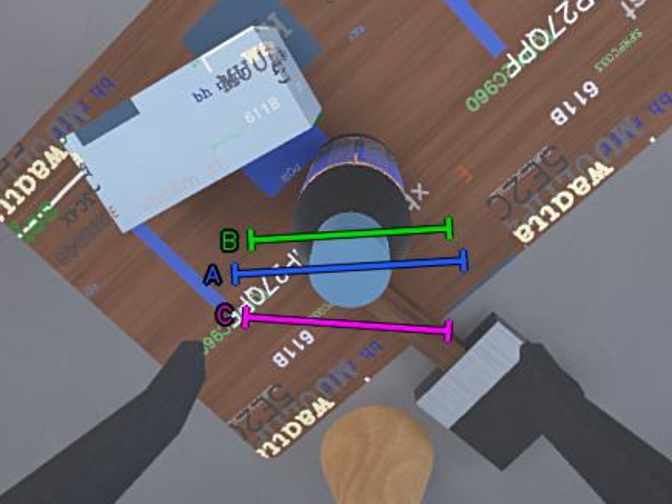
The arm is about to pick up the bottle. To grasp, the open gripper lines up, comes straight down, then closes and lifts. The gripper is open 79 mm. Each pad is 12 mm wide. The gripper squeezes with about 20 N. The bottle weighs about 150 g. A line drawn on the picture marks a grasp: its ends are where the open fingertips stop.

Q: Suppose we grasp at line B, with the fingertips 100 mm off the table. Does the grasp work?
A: Yes
